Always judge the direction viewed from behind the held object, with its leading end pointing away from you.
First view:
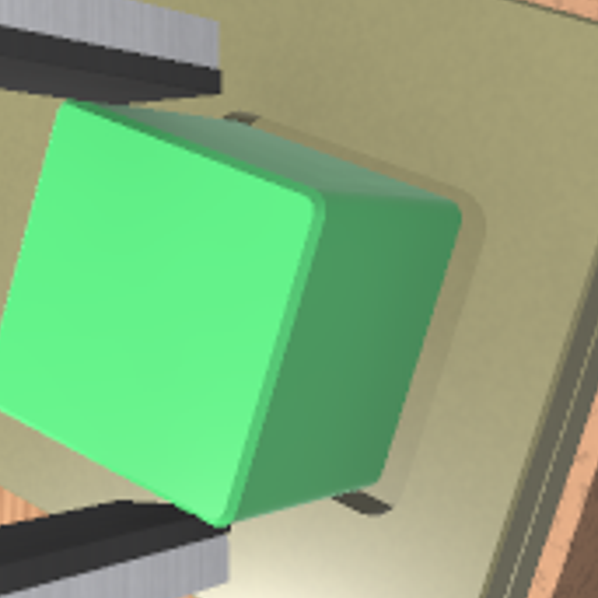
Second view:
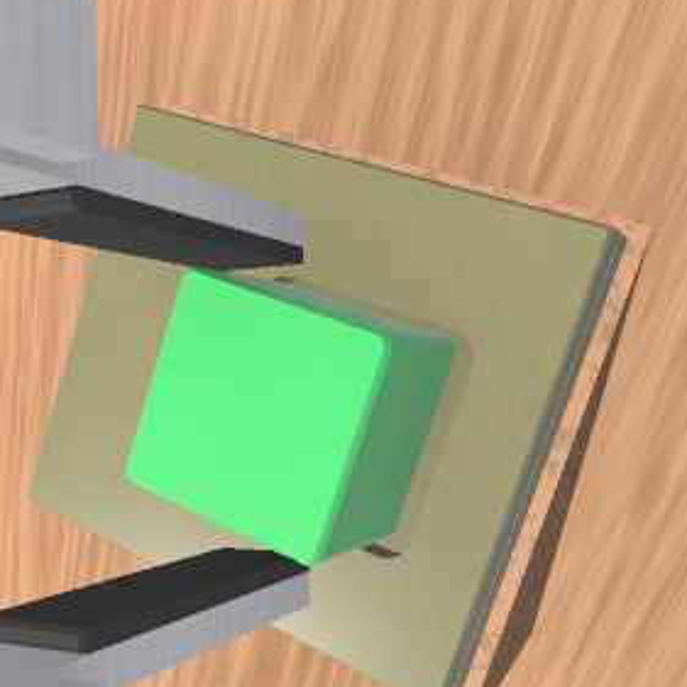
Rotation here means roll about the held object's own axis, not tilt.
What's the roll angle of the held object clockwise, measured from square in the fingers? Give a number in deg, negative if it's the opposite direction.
20.9

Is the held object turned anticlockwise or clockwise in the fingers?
clockwise
